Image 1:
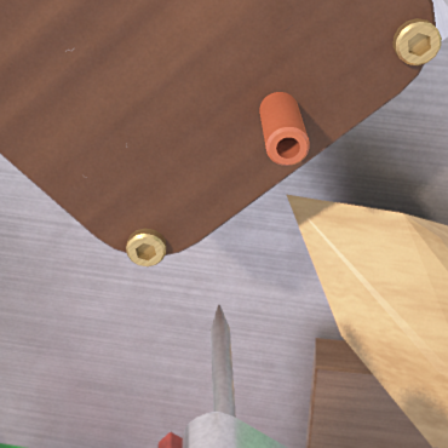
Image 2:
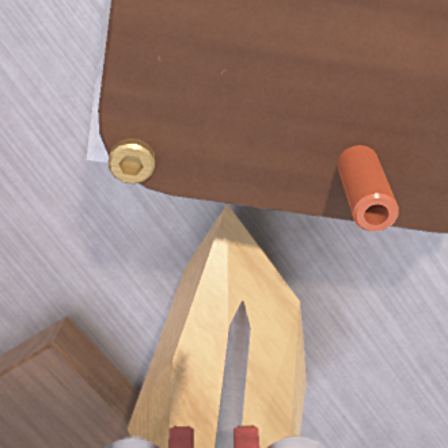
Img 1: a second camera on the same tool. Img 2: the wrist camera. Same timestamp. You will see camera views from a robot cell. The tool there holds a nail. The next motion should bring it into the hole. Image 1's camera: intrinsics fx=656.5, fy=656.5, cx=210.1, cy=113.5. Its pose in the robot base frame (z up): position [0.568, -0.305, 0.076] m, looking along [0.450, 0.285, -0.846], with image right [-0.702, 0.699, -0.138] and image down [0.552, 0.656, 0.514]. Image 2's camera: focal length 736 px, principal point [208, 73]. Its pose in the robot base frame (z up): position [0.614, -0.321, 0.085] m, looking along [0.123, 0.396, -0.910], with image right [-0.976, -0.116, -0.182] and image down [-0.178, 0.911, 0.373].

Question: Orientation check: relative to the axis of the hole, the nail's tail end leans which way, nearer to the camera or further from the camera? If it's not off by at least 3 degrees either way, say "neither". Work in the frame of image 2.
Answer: Further
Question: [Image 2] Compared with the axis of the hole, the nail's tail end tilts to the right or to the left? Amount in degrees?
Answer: Left, 8.8 degrees
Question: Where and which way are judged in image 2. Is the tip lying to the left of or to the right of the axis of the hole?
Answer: Left
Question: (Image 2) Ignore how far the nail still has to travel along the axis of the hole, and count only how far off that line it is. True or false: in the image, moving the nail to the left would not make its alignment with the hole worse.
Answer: False
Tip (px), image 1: [219, 305]
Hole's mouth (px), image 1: [288, 147]
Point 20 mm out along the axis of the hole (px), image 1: [310, 237]
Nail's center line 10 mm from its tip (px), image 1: [222, 380]
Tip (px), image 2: [242, 301]
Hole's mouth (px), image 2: [376, 214]
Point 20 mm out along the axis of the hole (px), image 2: [419, 333]
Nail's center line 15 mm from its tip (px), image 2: [228, 431]
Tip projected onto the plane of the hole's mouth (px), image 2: [238, 229]
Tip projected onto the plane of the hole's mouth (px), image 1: [217, 241]
